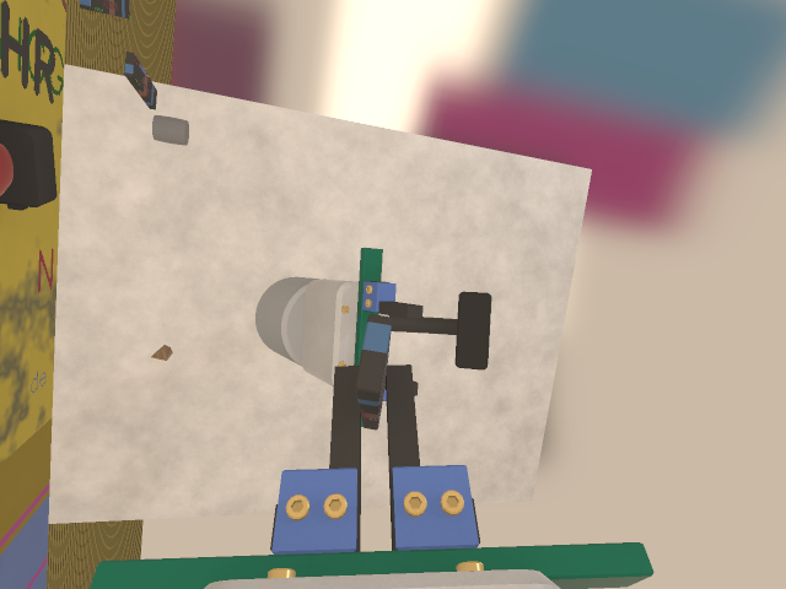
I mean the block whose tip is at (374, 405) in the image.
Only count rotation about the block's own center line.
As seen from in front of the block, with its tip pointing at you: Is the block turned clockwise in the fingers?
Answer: No
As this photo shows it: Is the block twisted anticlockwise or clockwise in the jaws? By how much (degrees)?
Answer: Clockwise, 10.9°
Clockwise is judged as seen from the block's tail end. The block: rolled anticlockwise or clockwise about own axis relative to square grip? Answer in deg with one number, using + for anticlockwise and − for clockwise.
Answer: -10.9
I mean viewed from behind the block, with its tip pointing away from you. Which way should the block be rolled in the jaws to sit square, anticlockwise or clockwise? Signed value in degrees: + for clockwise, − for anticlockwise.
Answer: -10.9
